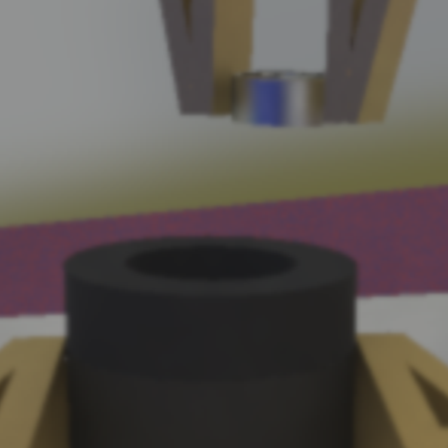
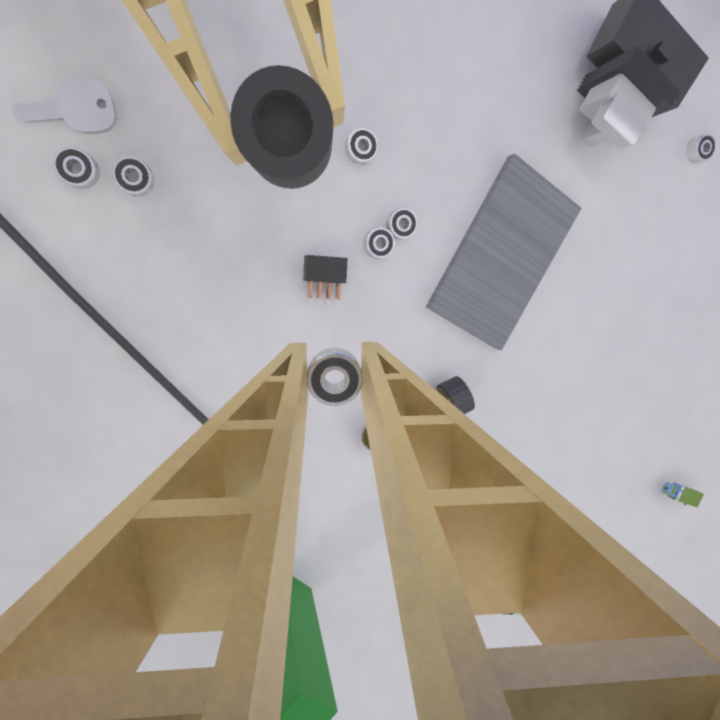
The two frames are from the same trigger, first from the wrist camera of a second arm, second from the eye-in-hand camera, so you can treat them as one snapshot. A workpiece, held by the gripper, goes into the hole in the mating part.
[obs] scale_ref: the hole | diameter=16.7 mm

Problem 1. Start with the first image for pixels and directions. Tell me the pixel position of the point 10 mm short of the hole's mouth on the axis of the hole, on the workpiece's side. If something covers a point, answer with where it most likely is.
[211, 158]
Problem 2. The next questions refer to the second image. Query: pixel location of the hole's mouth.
[282, 123]
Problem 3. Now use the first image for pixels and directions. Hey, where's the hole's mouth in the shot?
[211, 262]
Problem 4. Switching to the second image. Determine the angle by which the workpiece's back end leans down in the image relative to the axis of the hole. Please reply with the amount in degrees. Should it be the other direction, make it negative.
0.0
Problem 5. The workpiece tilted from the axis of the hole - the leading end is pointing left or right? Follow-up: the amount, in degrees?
0.0 degrees
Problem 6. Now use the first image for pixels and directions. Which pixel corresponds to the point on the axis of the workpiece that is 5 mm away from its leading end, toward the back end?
[287, 86]
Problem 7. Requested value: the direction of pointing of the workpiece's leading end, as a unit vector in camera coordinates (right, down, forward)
[-0.02, 0.96, 0.28]
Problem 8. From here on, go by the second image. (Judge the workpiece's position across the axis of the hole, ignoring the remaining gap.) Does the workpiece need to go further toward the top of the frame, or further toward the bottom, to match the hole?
Further toward the top
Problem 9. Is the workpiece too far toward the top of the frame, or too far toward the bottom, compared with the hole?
Too far toward the bottom
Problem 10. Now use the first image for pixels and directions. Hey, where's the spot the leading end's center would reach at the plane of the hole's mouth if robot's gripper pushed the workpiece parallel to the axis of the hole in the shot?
[286, 166]
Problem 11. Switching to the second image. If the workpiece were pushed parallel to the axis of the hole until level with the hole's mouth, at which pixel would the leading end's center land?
[333, 367]
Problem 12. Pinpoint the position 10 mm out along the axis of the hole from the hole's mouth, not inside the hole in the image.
[278, 113]
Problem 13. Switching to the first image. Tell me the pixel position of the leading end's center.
[287, 121]
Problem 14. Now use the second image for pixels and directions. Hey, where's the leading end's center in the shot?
[334, 373]
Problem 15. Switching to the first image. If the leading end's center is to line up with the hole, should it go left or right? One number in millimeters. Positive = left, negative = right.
+8.7
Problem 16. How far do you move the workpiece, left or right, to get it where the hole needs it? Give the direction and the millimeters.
8.7 mm left
